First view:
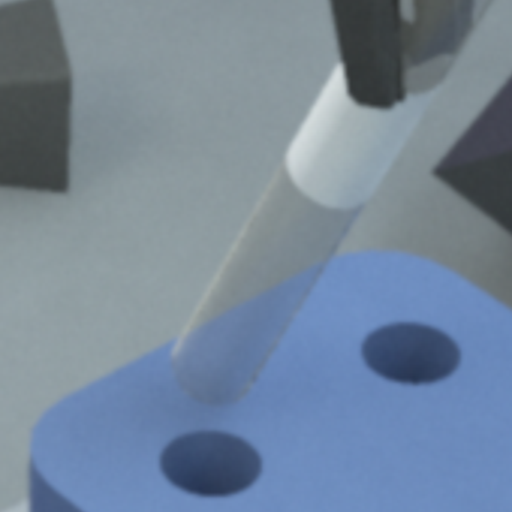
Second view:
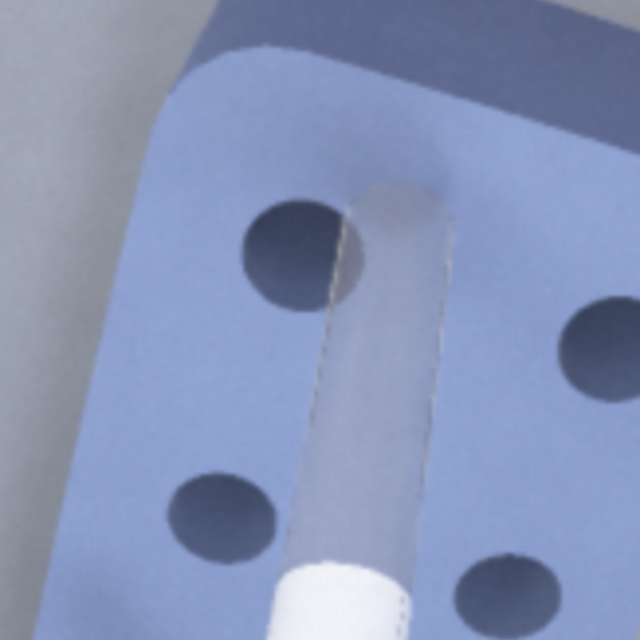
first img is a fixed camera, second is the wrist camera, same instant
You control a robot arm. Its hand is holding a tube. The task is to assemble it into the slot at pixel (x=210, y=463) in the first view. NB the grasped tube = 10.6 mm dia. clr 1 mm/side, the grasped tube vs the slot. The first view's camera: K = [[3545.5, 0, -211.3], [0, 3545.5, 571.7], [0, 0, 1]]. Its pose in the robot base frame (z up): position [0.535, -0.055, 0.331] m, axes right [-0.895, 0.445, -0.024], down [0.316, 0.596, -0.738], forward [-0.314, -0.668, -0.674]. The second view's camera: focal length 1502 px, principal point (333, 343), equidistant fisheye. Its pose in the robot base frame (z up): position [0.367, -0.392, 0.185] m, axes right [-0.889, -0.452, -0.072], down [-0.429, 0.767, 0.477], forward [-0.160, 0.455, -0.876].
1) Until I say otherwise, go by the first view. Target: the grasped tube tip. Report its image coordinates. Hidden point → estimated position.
(209, 372)

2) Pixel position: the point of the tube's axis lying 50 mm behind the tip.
(358, 126)

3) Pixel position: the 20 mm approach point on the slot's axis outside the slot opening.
(220, 334)

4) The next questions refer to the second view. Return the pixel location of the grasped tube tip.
(400, 217)

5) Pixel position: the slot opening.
(302, 256)

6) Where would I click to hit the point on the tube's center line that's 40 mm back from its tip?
(346, 579)

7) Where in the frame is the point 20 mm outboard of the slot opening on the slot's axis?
(282, 353)

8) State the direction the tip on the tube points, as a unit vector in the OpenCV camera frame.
[0.13, -0.76, 0.63]

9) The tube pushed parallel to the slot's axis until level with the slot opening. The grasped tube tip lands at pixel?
(402, 199)

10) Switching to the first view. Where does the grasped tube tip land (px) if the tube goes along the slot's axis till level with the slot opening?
(207, 401)

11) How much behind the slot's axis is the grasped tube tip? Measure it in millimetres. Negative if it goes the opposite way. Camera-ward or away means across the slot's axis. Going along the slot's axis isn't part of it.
+12

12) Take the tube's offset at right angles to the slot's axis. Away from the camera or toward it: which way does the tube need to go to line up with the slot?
toward

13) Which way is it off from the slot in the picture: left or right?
Left

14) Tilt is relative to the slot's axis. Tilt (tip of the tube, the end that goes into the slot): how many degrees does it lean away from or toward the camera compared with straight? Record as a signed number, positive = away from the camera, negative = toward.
14°

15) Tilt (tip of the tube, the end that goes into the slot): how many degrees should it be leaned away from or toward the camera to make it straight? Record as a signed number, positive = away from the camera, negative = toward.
-14°

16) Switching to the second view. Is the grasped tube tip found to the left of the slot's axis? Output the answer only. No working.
no

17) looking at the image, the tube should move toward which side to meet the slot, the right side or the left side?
the left side
